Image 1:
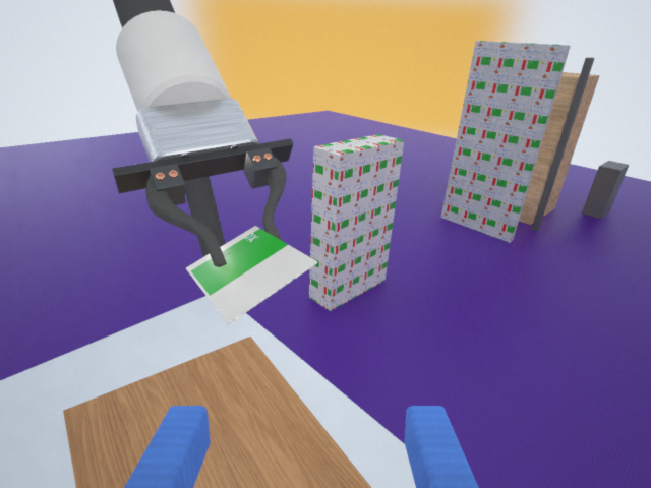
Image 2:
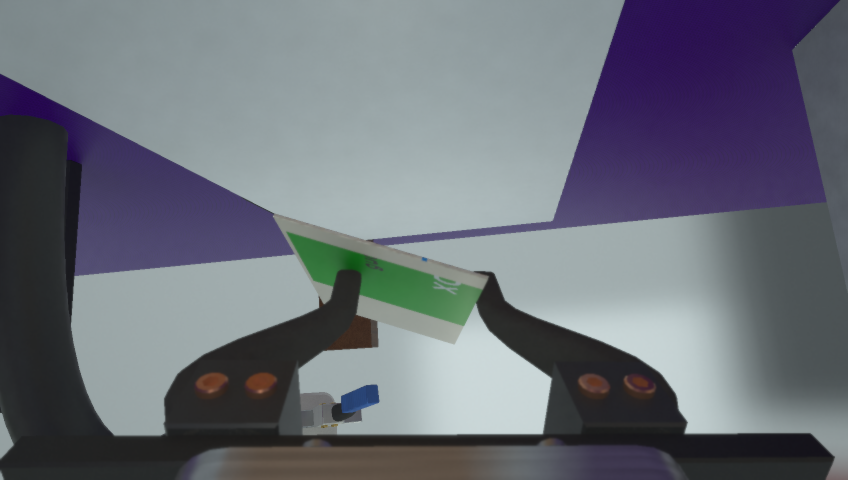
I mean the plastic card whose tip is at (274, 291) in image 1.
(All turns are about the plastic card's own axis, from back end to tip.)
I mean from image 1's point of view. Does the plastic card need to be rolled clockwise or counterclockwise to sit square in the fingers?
Clockwise
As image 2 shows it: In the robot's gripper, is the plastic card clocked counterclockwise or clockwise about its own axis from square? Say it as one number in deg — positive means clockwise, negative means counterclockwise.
17
